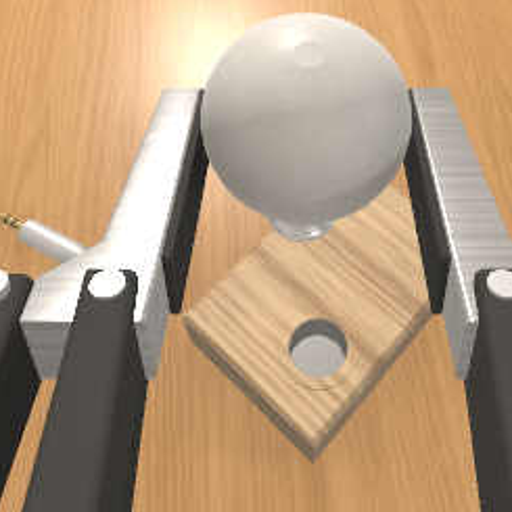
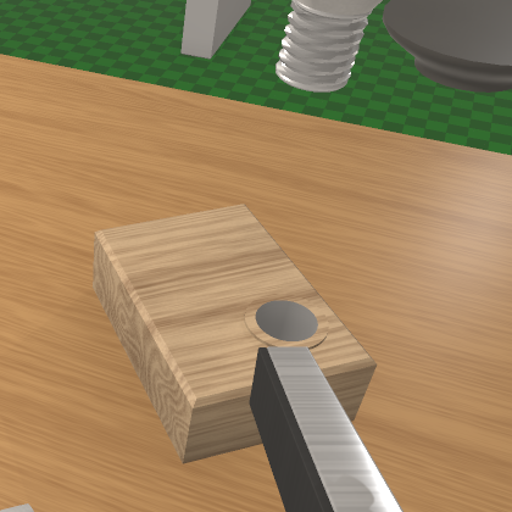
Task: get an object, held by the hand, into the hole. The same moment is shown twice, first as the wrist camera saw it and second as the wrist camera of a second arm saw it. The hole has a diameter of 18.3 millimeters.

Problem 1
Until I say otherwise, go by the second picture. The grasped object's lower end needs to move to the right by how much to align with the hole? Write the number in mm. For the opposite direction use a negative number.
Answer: 9.4
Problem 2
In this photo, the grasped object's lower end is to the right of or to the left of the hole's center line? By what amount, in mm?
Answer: 9.4 mm left
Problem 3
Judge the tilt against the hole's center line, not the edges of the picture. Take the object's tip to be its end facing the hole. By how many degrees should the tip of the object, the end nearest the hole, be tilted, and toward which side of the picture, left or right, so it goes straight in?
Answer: 3° to the right
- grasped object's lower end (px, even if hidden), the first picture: (301, 209)
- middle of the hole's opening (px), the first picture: (318, 347)
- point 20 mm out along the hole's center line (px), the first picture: (319, 326)
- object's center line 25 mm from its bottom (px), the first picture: (304, 156)
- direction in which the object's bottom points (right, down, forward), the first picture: [-0.03, 0.55, 0.83]
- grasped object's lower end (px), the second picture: (310, 76)
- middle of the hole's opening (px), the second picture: (286, 320)
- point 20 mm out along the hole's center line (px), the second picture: (301, 267)
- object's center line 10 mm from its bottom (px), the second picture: (323, 32)
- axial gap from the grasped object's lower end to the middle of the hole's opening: 74.9 mm
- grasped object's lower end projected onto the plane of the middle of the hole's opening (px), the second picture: (253, 319)
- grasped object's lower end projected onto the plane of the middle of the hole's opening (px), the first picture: (303, 320)
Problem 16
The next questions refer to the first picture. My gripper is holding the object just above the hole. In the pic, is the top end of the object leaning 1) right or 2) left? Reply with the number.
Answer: 1
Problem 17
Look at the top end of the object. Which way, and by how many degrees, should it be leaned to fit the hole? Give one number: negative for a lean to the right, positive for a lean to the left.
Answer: +2°
